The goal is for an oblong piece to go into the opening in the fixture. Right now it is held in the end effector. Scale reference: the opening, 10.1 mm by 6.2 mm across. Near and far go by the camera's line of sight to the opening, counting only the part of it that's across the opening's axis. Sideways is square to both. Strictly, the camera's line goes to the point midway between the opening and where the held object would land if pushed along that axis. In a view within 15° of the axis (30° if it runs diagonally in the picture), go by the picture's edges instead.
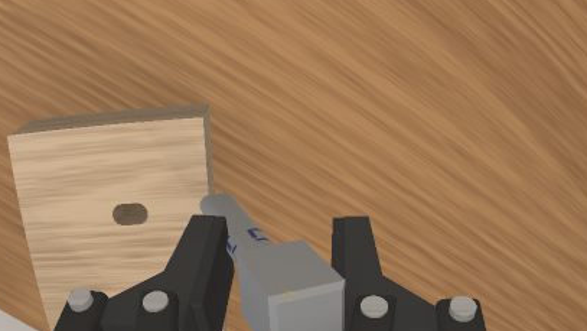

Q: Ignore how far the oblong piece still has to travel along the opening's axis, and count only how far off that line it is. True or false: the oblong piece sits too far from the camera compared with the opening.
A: False
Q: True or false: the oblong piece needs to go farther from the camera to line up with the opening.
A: True
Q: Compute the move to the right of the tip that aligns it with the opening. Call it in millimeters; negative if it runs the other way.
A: -21
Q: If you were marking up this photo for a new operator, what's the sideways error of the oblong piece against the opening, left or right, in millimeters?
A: Right, 21 mm
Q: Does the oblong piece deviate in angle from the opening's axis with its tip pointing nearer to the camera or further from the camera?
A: further
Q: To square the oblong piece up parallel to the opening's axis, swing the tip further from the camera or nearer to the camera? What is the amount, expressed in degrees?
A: nearer, 7°
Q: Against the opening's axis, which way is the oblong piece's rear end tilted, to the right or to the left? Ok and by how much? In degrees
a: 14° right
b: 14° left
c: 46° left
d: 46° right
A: a
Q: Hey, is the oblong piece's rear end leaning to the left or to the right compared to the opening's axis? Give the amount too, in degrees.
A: right, 14°
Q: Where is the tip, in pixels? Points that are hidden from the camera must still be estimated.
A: [216, 203]
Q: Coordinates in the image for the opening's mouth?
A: [130, 214]
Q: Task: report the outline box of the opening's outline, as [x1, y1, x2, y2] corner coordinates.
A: [112, 203, 148, 225]
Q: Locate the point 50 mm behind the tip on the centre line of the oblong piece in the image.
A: [280, 287]
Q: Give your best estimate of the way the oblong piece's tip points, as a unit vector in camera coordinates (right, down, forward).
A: [-0.41, -0.36, 0.84]
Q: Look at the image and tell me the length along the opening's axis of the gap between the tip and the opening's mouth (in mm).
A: 1 mm
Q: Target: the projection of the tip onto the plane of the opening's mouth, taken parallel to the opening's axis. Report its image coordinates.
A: [216, 201]
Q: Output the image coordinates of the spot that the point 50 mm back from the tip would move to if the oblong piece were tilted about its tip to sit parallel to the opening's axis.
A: [204, 300]
